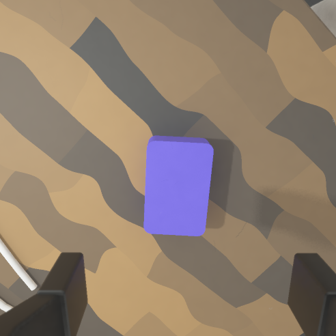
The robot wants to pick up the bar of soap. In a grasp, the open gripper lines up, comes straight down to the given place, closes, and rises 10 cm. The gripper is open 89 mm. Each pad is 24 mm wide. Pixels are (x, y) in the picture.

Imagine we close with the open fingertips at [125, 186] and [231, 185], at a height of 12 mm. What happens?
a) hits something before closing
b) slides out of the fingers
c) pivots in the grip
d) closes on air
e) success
e
